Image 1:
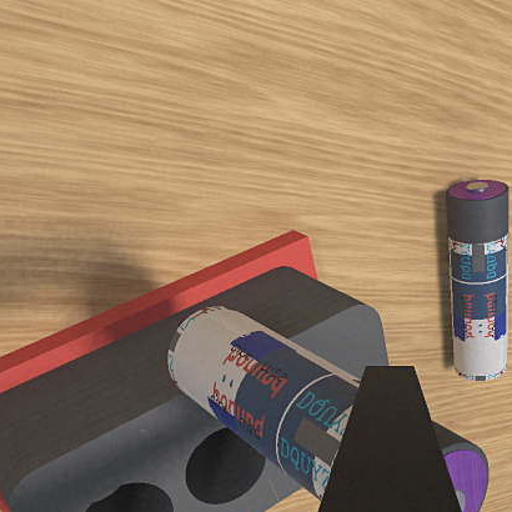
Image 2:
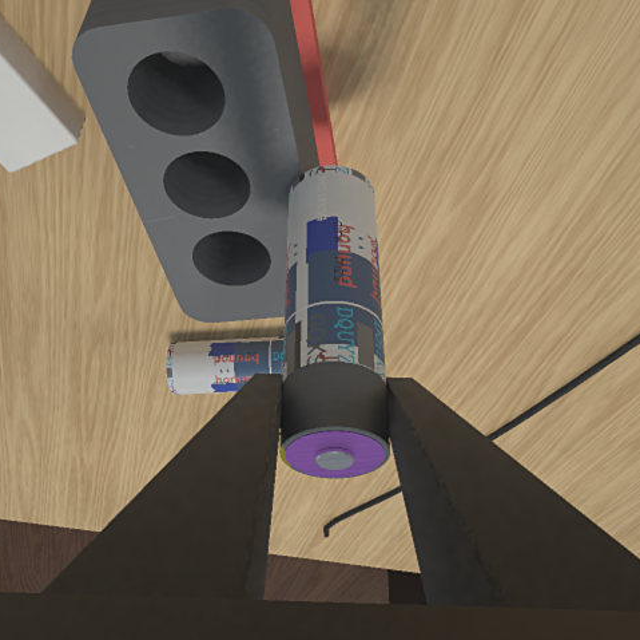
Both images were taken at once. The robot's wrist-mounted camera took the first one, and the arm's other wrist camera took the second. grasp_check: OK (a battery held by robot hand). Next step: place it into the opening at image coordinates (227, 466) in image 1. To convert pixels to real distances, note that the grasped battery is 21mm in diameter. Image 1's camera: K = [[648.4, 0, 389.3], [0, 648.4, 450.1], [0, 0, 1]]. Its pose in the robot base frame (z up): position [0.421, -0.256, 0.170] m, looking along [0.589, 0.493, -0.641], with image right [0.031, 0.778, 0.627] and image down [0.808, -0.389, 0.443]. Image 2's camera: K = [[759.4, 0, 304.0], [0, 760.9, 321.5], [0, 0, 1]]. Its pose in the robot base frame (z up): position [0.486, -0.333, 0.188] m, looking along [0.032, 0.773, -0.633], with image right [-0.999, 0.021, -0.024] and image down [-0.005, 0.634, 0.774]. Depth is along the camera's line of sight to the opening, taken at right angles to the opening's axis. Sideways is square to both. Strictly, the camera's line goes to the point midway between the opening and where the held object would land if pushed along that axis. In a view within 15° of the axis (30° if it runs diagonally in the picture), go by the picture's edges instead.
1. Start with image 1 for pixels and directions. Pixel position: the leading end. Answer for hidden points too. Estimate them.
(213, 353)
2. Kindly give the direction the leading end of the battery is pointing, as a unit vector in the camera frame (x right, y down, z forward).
[-0.66, -0.42, 0.63]
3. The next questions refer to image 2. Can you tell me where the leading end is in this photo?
(331, 196)
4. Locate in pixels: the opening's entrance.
(207, 186)
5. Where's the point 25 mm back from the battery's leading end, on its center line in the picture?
(332, 274)
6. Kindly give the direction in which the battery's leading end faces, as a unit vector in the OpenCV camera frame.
[0.01, -0.80, 0.60]
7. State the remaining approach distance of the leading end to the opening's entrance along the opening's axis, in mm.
1.8 mm
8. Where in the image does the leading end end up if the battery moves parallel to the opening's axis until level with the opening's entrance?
(331, 192)
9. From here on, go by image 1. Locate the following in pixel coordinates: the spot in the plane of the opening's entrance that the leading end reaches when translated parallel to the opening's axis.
(209, 350)
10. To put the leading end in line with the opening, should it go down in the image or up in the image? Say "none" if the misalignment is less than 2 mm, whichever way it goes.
Down
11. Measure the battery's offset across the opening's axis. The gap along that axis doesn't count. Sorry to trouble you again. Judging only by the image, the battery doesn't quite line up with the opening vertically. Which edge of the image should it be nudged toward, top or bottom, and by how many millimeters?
Bottom, 17.1 mm
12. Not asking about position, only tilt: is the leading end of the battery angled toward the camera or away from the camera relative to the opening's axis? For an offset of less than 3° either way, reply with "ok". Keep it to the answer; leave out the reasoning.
ok
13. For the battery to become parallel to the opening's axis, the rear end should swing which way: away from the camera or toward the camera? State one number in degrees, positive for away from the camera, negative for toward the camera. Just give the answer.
-1
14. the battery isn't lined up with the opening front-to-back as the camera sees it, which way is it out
forward, toward the camera
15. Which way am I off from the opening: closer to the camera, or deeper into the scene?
Closer to the camera.
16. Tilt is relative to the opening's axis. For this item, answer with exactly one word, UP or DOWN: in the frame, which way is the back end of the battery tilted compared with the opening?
UP
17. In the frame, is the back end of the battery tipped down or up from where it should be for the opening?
up
